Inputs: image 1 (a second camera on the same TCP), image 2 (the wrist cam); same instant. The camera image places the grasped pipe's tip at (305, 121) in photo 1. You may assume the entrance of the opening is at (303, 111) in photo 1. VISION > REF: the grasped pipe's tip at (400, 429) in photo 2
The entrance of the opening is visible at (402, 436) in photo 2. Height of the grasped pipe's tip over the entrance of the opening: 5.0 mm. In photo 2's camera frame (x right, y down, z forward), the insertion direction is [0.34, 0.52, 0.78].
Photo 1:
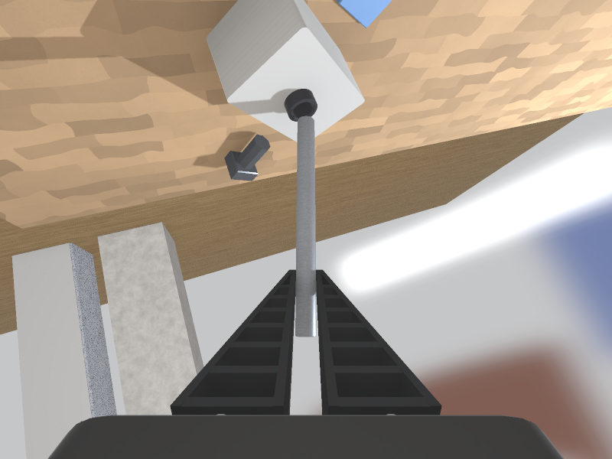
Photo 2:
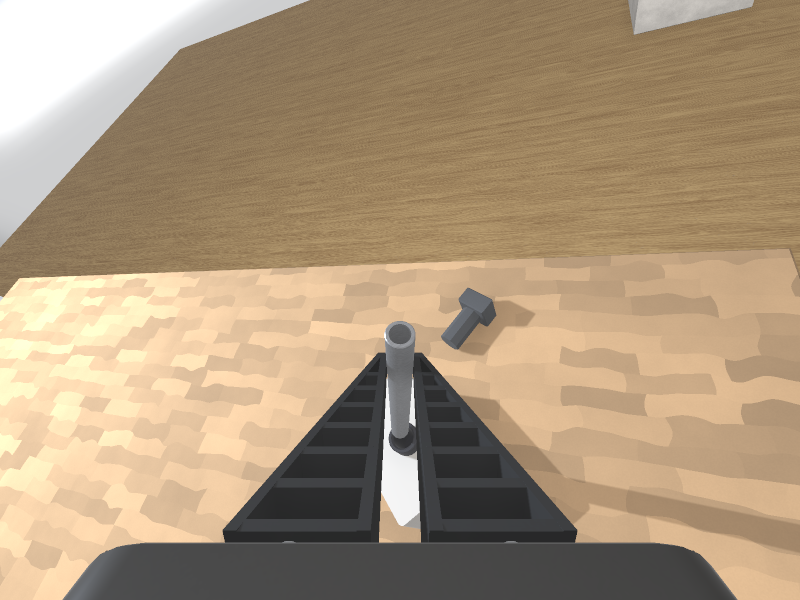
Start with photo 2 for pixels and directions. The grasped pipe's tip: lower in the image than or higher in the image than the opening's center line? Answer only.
higher
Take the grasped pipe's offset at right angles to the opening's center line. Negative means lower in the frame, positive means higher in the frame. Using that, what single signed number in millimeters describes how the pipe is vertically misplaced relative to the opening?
+3 mm
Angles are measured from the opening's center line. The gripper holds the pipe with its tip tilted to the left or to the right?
The tip is tilted to the left.
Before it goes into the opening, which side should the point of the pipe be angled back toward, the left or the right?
It should be angled back toward the right.
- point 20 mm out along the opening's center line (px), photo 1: (315, 139)
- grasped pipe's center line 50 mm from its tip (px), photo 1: (305, 201)
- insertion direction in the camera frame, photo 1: [-0.34, -0.90, 0.27]
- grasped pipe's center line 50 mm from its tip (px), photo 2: (400, 401)
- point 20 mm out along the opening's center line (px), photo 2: (390, 428)
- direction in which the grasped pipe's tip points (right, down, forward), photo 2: [0.00, 0.54, 0.84]
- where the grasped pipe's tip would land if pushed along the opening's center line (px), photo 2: (402, 431)
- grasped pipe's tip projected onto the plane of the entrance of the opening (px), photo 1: (303, 114)
